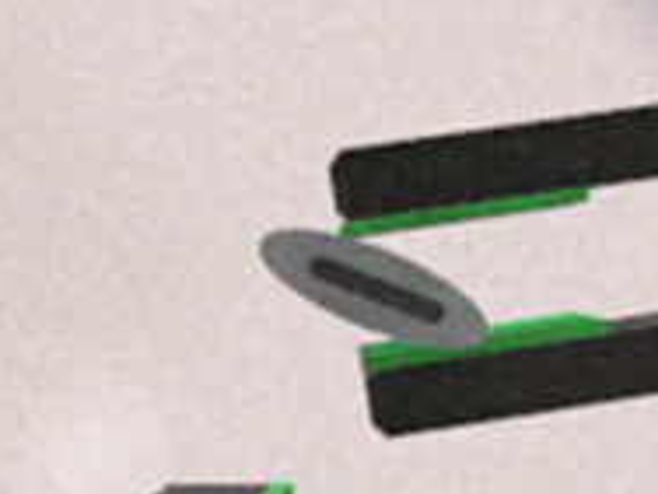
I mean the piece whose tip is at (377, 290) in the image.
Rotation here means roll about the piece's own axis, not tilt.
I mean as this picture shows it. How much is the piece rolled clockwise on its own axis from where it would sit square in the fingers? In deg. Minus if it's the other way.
31
